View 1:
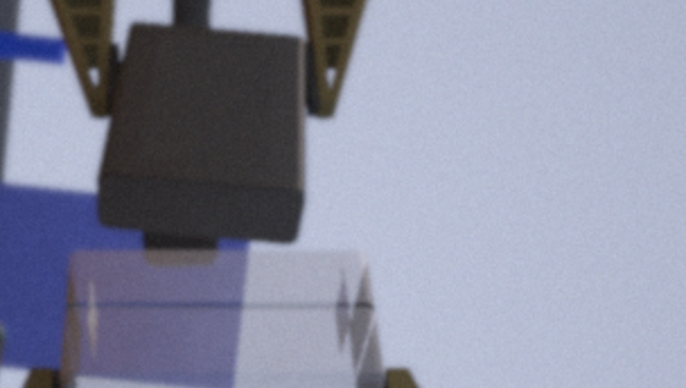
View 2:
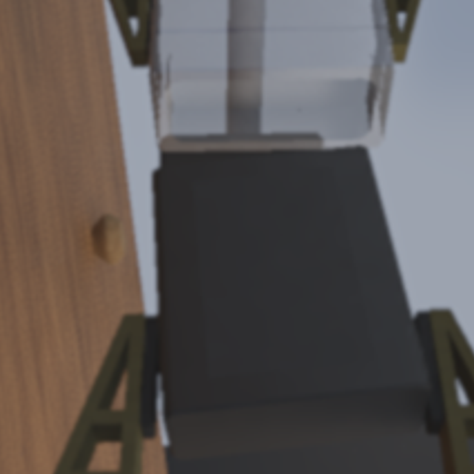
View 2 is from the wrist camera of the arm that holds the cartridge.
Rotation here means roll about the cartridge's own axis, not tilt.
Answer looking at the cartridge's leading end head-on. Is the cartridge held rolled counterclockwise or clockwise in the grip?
Clockwise
